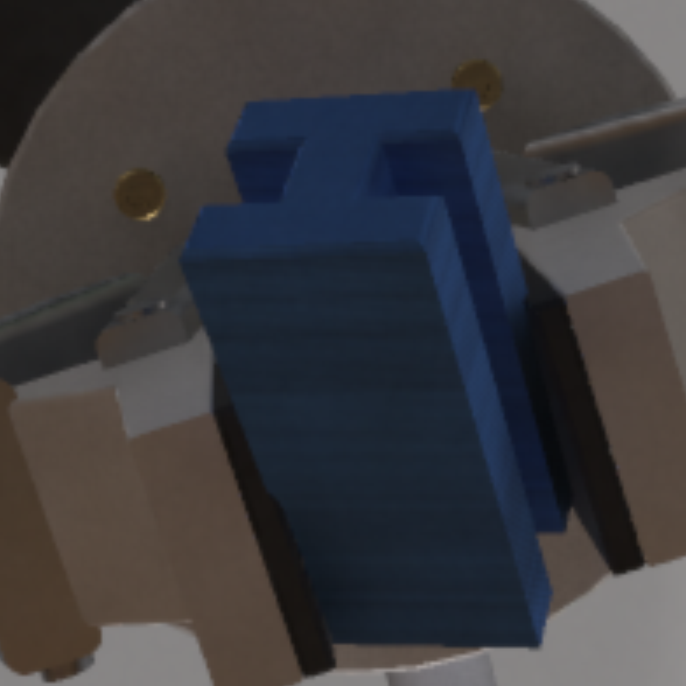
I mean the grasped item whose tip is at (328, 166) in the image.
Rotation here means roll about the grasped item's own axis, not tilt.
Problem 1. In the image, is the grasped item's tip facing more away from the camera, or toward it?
Toward
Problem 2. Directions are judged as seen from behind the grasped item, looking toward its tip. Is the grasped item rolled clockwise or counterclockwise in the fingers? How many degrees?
Counterclockwise, 25°
